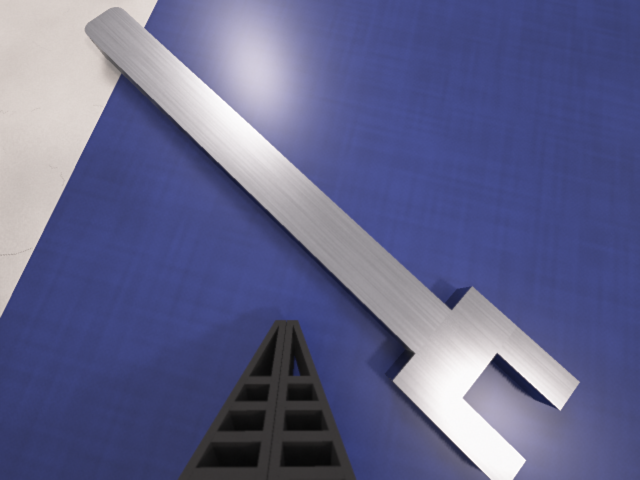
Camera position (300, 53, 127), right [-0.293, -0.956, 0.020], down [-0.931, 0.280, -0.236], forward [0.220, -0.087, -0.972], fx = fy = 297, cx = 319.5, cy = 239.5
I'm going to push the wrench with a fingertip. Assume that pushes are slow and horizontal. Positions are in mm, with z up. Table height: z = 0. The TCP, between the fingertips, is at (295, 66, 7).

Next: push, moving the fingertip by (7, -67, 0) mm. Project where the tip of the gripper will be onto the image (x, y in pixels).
(440, 267)

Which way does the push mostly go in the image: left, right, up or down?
right

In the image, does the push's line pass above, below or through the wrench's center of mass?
Below it

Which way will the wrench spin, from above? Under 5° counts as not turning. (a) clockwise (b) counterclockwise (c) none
b
